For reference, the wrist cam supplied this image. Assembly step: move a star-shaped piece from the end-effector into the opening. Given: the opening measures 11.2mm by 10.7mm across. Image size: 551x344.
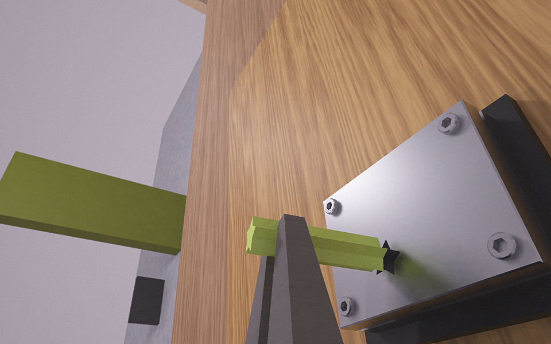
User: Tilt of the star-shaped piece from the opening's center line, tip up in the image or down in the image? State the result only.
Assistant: Up
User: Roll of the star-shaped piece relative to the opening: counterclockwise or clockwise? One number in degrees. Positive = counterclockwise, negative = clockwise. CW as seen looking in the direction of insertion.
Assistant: 0
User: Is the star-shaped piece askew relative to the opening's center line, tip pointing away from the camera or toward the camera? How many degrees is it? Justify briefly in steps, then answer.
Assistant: If it were straight, the star-shaped piece would be seen about 45° from end-on
It's seen about 59° from end-on
Its tail end leans 59 - 45 = 14° away from the camera, so its tip points toward the camera
Final answer: 14 degrees toward
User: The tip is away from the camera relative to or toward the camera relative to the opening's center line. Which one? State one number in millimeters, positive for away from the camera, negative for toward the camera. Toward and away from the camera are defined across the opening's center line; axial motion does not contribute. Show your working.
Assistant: Tip at x=377, y=256, opening at x=385, y=258
Gap along the axis ≈ 3.2 mm
Pushed straight in, it lands at x=385, y=258
Its miss has a component of 0.3 px away from the camera
Scale that way ≈ 2.56 px/mm
Offset = 0.3 / 2.56 = 0.1 mm
Final answer: +0.1
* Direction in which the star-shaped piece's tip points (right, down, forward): [0.95, 0.20, 0.24]
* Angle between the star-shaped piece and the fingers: 90 degrees
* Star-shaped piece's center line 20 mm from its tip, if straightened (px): x=324, y=243
